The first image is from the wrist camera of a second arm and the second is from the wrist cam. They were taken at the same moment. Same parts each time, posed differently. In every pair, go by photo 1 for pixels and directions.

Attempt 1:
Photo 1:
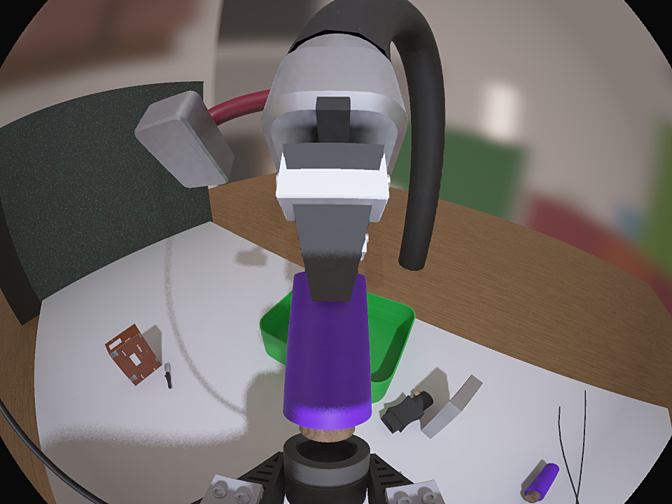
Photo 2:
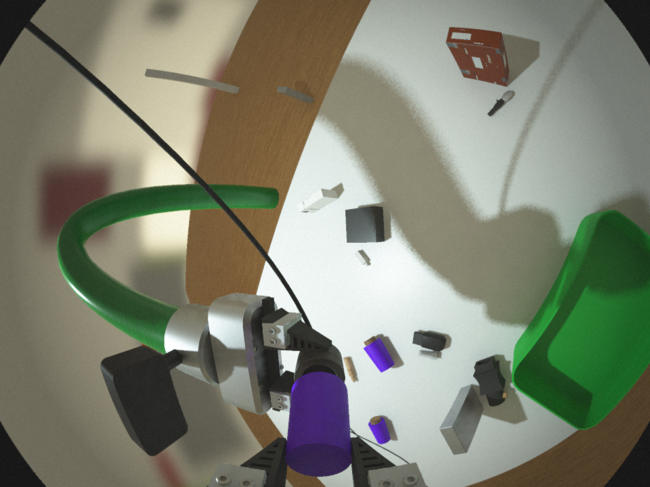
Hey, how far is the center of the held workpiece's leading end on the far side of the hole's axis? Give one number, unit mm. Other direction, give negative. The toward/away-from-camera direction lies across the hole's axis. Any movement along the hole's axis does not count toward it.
0.2
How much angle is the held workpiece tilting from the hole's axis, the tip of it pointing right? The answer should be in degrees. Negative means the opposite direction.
1
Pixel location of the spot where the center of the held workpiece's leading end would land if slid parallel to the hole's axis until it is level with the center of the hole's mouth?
(326, 446)

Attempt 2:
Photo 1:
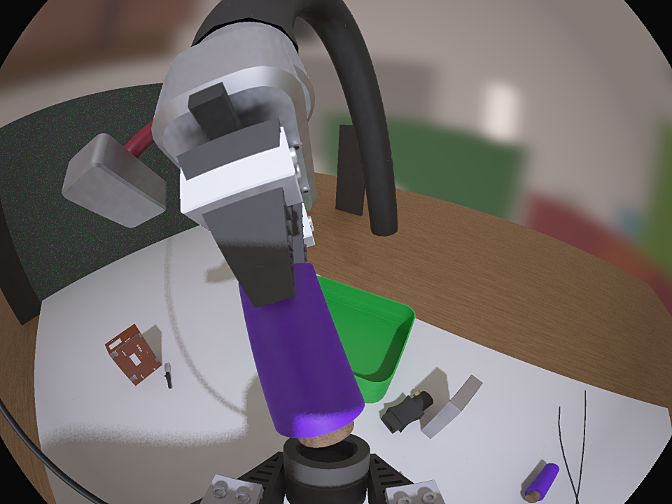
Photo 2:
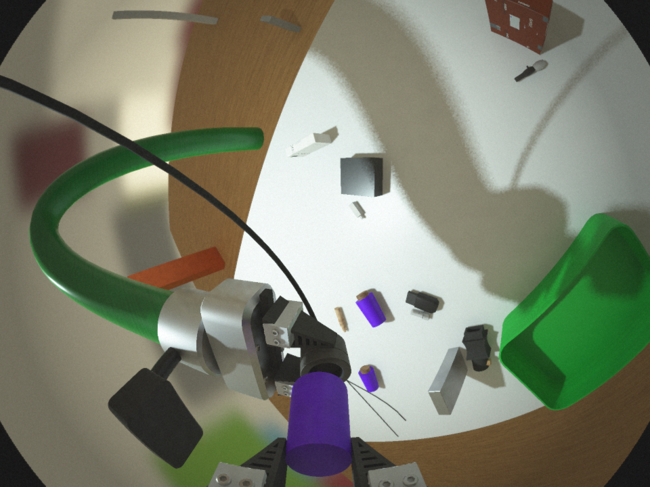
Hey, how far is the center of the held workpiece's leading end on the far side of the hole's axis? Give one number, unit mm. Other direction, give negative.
-4.9
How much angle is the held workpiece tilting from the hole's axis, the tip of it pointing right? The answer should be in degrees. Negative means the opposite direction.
19
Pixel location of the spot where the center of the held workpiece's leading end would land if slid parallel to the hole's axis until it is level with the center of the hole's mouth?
(326, 452)
